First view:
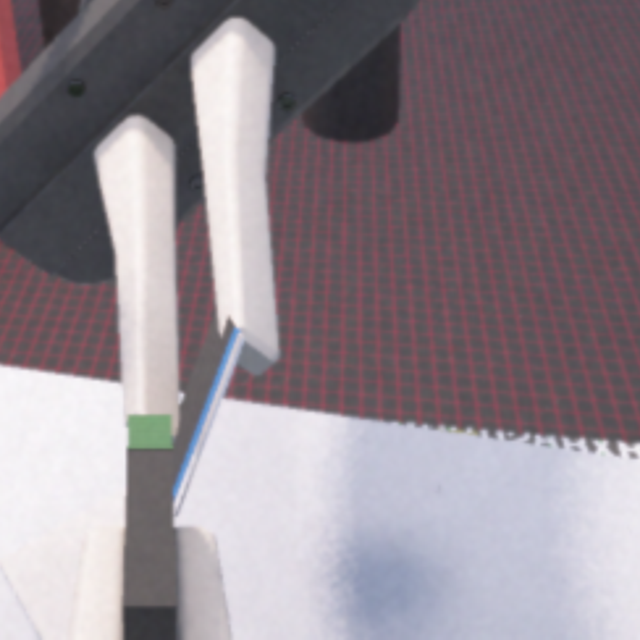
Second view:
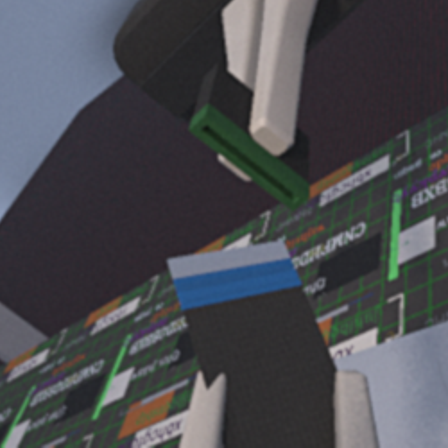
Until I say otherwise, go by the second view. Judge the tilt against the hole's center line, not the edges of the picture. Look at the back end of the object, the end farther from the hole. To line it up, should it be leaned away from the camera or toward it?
Toward it
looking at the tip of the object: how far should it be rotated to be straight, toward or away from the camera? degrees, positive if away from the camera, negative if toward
+20.3°
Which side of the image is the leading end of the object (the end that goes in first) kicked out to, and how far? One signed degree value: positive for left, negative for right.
26.3°
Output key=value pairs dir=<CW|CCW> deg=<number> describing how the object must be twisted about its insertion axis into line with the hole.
dir=CW deg=22.3
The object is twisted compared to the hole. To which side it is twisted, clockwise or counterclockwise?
Counterclockwise
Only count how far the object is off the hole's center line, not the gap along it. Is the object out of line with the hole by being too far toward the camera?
No
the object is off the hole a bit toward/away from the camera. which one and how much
away, 8.9 mm
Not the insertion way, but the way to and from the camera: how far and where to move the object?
8.9 mm closer to the camera
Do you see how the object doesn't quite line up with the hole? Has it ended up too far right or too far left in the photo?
It's ended up too far left.
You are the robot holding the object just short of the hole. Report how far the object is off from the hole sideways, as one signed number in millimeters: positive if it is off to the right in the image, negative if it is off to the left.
-2.2 mm
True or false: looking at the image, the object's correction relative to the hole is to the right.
True
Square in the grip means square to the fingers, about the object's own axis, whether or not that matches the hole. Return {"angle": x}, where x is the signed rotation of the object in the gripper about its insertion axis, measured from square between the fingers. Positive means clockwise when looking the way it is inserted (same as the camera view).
{"angle": 24.7}
